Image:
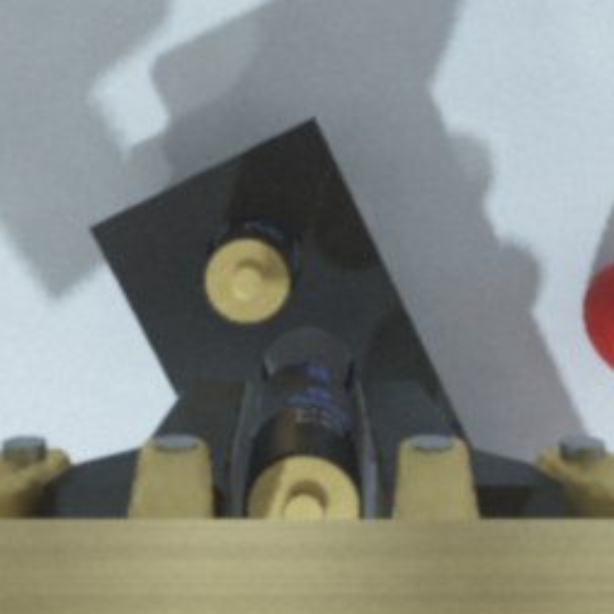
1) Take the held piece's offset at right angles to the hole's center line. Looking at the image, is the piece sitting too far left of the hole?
Yes

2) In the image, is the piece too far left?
Yes
